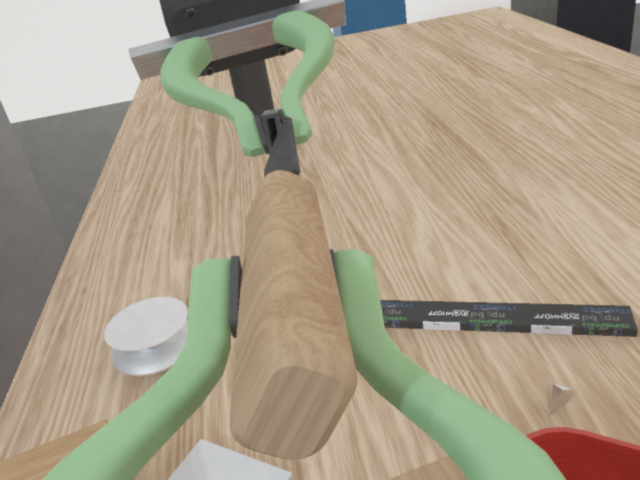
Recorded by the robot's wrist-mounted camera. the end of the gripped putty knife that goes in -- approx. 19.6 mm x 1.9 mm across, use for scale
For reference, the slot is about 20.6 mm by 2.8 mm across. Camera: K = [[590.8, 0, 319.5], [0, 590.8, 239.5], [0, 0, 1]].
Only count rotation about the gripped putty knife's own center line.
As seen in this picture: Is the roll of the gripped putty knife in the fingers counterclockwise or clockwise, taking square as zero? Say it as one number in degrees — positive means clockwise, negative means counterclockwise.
26

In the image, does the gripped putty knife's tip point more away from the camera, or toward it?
away
